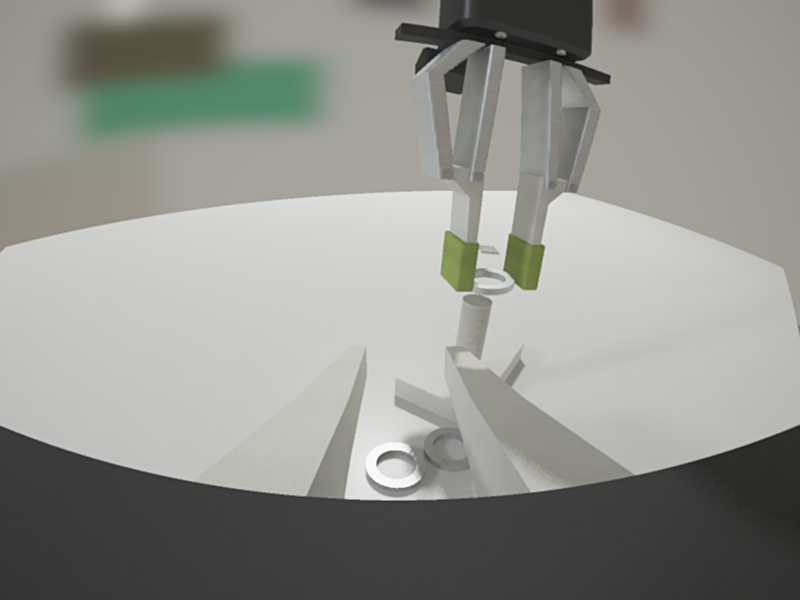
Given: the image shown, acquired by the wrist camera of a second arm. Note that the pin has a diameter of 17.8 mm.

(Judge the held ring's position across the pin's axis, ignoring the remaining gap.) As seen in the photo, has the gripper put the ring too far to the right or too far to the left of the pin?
It has put it too far to the right.

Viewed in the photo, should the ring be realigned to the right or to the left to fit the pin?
Left

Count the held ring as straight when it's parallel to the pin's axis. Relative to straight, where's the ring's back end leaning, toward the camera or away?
It's leaning toward the camera.

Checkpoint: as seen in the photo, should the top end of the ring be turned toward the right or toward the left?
right

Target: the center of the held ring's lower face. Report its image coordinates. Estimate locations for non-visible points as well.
[487, 284]

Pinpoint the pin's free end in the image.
[477, 300]

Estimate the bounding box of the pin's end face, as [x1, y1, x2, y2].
[462, 293, 492, 306]

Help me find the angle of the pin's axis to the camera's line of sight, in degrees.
67°

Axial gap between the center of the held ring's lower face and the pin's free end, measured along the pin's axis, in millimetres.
10.5 mm

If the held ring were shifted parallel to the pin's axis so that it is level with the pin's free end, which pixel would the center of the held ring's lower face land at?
[484, 301]
